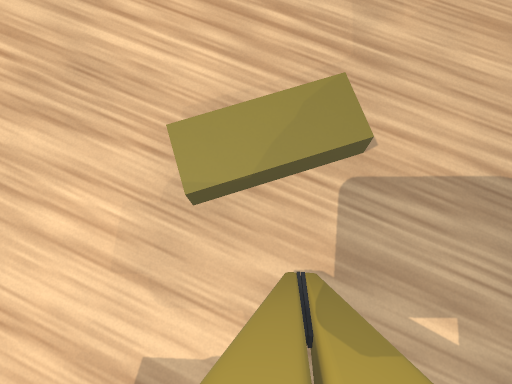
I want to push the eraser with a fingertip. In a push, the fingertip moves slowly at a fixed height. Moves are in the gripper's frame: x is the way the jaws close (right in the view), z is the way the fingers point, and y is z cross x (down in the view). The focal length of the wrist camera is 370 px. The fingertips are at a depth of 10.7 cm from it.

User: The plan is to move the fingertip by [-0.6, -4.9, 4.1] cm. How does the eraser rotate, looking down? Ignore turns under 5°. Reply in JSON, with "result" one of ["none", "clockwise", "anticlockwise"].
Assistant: {"result": "anticlockwise"}
